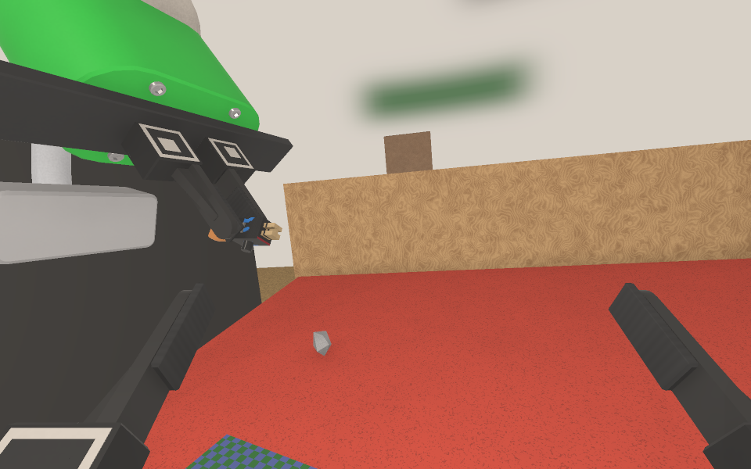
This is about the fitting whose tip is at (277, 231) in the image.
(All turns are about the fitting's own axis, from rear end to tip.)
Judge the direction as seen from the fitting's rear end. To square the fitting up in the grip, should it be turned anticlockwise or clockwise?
Clockwise

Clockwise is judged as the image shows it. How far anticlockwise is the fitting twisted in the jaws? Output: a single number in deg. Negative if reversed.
-29
